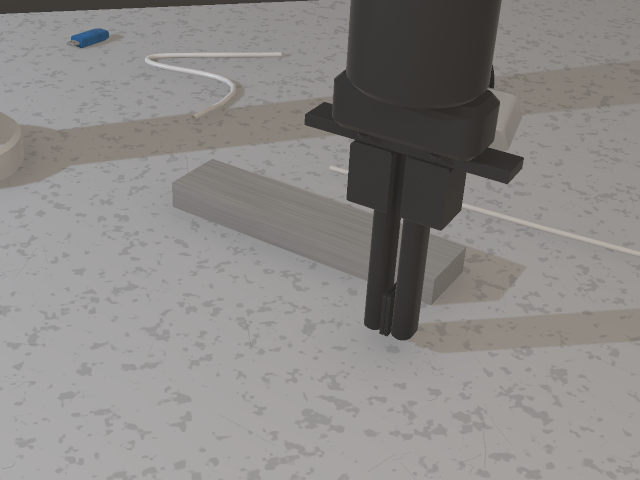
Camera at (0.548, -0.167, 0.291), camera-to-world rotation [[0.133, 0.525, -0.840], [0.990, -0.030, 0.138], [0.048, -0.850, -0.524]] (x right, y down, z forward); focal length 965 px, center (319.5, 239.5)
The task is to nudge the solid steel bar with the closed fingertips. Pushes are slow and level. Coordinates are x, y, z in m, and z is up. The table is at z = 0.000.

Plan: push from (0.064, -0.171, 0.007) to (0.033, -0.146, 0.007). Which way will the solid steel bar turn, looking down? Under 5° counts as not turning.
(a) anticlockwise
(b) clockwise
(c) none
b
